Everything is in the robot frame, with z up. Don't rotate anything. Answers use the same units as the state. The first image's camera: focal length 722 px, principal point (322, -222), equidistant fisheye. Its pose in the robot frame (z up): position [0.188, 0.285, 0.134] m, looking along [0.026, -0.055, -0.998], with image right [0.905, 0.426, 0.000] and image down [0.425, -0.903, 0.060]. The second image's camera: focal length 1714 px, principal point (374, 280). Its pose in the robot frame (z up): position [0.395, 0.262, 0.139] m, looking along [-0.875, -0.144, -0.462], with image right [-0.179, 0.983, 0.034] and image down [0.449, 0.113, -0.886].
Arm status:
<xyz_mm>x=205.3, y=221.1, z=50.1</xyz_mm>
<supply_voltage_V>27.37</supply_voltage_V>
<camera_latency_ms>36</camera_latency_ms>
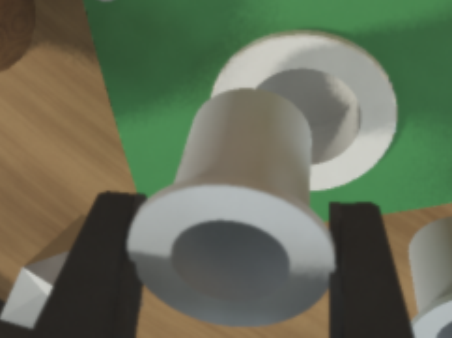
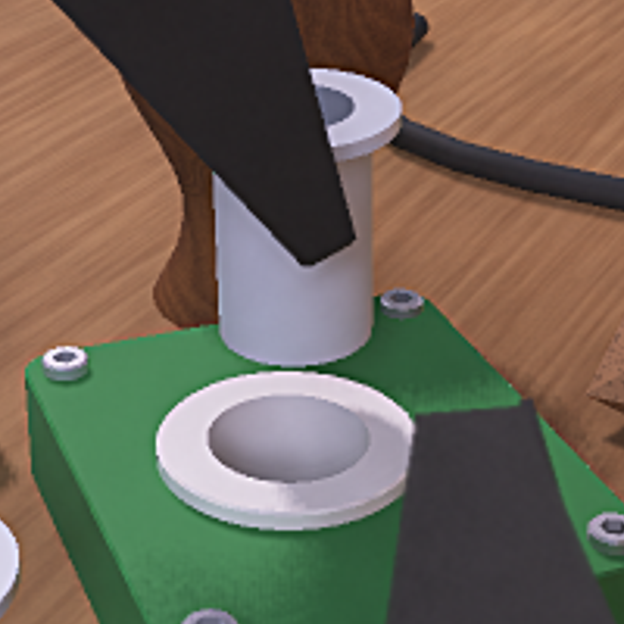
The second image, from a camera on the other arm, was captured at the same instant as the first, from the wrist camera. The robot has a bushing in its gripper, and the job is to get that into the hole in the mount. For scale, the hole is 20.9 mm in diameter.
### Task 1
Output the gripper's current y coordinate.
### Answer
221.1
